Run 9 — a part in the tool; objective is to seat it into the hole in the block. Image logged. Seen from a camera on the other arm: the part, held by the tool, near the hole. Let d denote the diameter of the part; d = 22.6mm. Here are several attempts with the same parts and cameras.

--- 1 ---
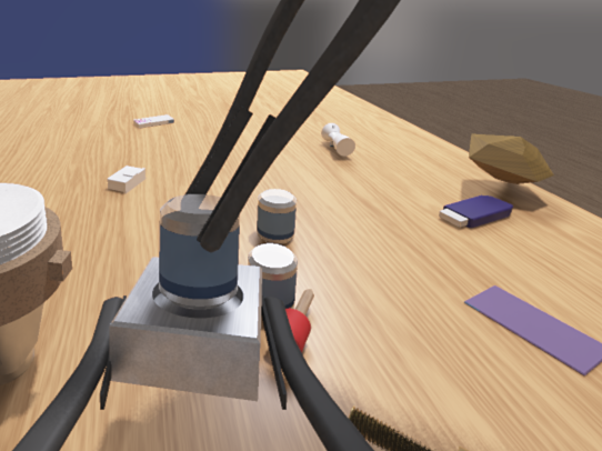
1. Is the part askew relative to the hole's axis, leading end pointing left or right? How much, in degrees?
0.0 degrees
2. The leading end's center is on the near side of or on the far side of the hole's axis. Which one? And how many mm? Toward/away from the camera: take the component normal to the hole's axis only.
0.0 mm

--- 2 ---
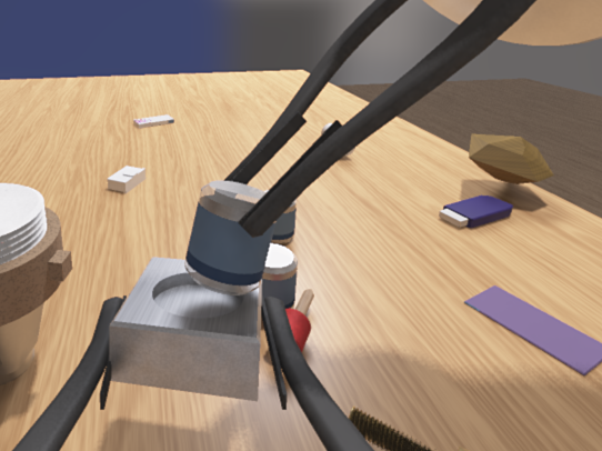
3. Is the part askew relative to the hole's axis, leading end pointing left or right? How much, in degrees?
11.0 degrees left
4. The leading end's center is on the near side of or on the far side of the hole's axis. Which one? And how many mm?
1.5 mm to the far side

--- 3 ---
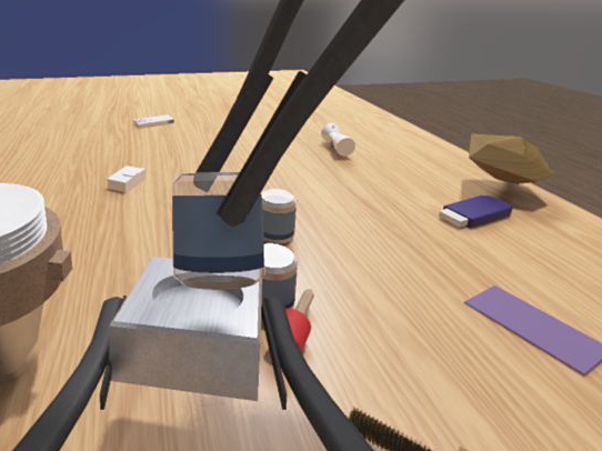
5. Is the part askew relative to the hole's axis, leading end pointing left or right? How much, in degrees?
2.9 degrees right
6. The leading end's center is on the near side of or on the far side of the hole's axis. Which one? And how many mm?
17.2 mm to the near side

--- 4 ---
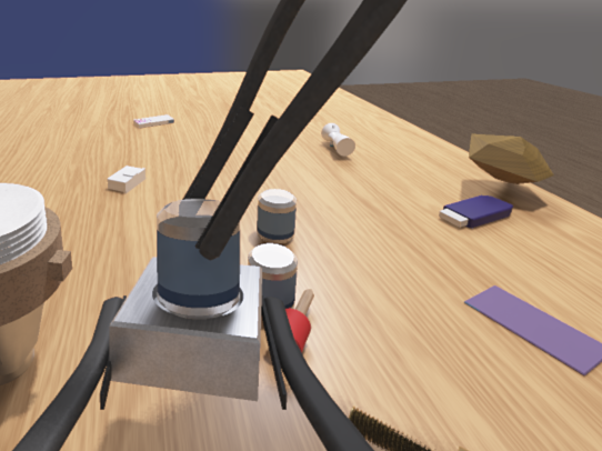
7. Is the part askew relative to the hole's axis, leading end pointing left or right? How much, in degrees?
1.4 degrees right
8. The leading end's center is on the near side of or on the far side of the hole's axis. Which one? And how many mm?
6.1 mm to the near side

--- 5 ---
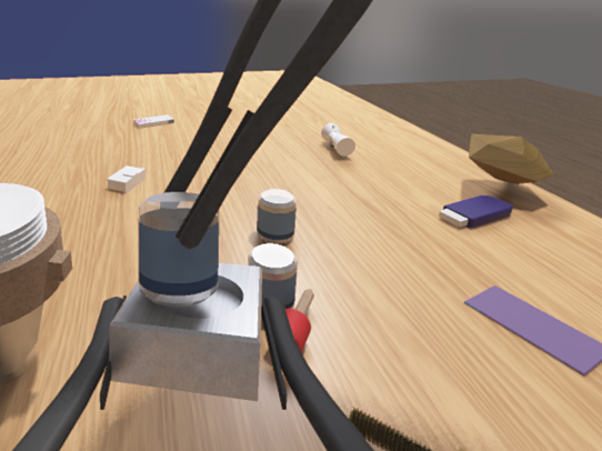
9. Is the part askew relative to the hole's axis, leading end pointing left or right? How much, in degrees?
0.6 degrees right
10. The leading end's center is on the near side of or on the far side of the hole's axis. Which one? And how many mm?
1.4 mm to the near side

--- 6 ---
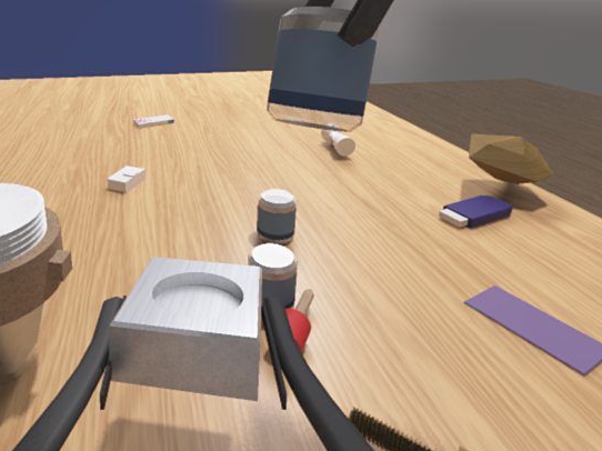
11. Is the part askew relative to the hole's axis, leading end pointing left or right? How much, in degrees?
6.5 degrees left
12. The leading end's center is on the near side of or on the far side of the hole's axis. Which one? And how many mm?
10.9 mm to the near side

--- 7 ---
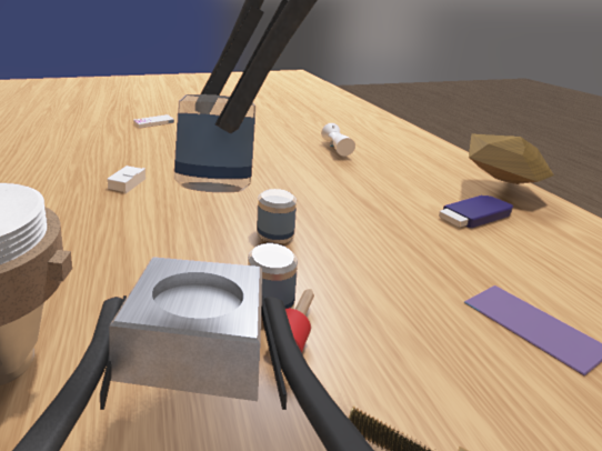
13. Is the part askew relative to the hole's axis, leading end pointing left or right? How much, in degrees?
2.0 degrees left
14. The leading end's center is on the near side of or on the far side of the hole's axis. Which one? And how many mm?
5.5 mm to the far side

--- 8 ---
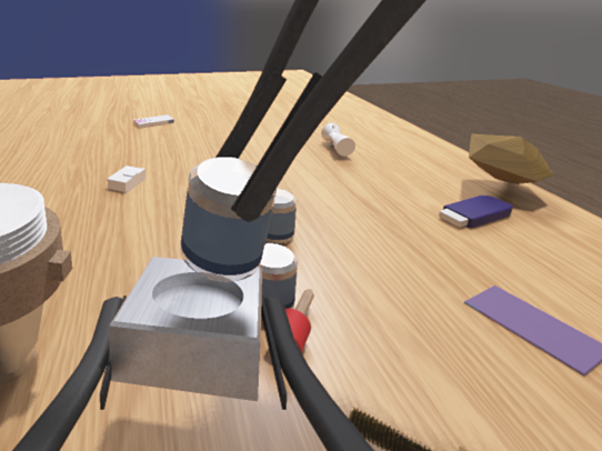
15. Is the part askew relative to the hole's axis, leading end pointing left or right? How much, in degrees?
5.9 degrees left
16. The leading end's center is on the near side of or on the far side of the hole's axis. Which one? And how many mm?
3.3 mm to the near side
